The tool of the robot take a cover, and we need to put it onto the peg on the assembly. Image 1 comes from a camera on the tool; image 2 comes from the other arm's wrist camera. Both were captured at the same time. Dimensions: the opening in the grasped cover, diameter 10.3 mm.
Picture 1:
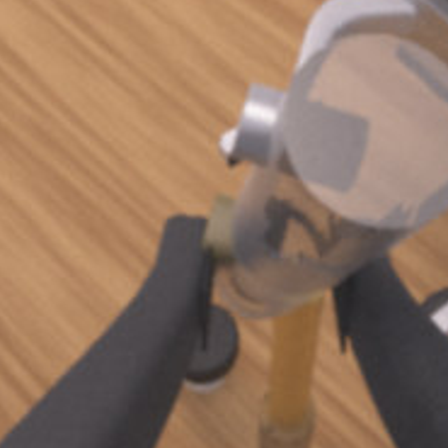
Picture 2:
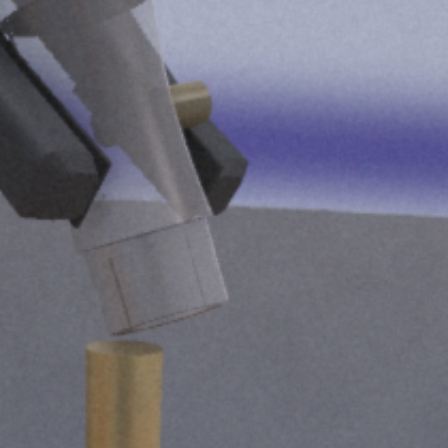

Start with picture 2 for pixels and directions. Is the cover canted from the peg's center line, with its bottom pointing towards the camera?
Yes

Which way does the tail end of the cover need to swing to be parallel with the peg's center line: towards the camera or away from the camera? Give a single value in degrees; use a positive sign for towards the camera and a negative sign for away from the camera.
6

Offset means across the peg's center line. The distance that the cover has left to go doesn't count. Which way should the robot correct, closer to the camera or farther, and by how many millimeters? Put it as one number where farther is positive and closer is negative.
-6.0 mm

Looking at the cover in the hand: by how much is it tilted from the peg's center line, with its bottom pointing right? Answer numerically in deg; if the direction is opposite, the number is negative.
18

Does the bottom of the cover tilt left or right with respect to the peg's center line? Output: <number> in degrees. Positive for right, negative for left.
18
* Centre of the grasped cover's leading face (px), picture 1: (257, 274)
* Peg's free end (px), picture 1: (300, 280)
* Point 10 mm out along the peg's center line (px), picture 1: (303, 254)
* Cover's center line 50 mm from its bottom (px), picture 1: (313, 208)
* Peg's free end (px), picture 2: (124, 347)
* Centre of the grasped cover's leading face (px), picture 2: (168, 318)
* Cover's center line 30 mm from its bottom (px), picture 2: (98, 81)
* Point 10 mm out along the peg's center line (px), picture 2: (126, 266)
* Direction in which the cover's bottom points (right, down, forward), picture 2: [0.27, 0.93, 0.24]
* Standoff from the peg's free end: 2.8 mm
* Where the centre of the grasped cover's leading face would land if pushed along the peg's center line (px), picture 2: (168, 339)
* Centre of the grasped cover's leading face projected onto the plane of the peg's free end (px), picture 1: (257, 281)

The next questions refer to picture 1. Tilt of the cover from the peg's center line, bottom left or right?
Left

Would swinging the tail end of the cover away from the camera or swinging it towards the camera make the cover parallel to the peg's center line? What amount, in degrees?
Away, 17°
